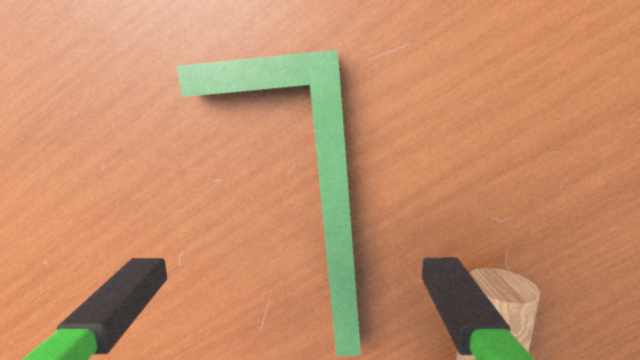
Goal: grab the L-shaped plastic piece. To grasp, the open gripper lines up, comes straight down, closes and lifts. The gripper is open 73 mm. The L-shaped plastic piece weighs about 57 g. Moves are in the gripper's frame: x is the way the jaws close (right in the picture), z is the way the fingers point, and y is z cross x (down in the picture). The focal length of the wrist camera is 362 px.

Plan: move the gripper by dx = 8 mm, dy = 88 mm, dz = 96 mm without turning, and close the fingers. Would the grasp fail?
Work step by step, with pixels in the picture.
Open fingertips: (264, 320) and (384, 320)
Their height above the table: 5 mm
Way in: clear.
The fingers overlap it by 15 mm from their tips.
Width at the pads: 13 mm
Once gripped, the pads press on it head-on.
Weight: about 57 g
Center of mass: (314, 179), 92 mm horizontally from the middle of where it's gripped
The pads can hold that.
Answer: No.

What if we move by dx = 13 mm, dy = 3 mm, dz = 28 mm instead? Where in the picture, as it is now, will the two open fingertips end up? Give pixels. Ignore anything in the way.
(235, 239) and (437, 238)

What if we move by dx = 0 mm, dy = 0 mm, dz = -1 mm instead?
(165, 270) and (422, 270)
